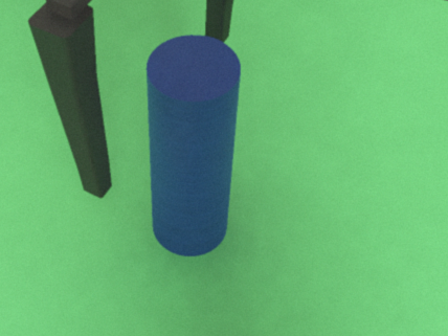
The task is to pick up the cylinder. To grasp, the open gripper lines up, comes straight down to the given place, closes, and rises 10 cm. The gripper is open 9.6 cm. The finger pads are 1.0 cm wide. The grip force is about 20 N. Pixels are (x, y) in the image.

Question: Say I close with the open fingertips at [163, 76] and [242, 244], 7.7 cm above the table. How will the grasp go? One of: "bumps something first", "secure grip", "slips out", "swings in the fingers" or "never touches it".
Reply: secure grip
